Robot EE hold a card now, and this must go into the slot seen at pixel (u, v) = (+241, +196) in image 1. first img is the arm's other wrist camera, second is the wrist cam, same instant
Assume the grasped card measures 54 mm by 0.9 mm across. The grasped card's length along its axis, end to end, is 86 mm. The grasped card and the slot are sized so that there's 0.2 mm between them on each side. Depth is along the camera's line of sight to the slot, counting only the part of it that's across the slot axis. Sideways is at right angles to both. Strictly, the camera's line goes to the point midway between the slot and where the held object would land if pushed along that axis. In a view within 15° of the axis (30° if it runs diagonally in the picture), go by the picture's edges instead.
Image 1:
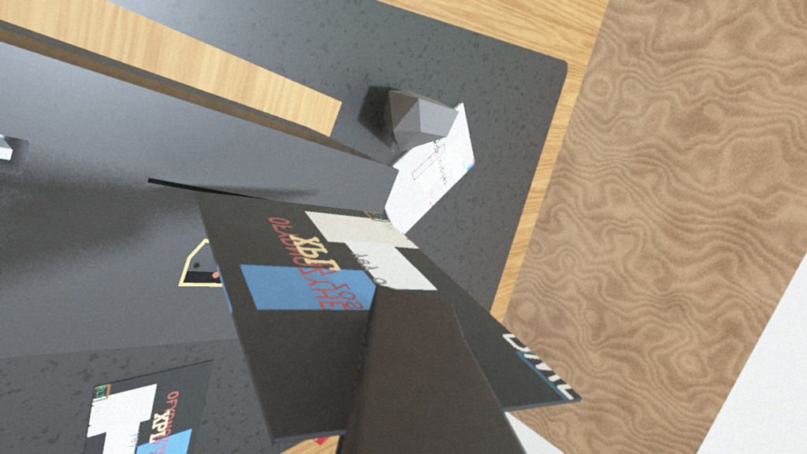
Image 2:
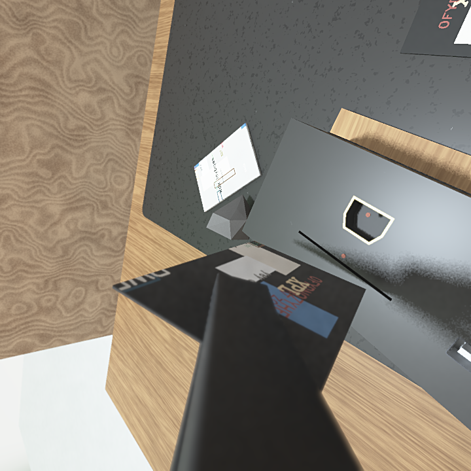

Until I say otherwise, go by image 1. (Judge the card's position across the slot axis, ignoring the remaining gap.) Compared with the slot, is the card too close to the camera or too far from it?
Too far

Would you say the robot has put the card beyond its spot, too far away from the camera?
Yes

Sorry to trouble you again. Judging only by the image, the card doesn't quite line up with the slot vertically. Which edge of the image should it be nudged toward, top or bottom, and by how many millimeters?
Bottom, 6.6 mm

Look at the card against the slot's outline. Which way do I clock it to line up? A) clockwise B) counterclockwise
A

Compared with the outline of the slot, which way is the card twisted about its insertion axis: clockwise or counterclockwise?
It's twisted counterclockwise.

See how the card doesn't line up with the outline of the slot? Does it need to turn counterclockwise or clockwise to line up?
clockwise

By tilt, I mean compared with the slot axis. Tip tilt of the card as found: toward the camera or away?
As found, the tip is tilted 16.7° away from the camera.

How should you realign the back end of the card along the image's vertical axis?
Tilt it up
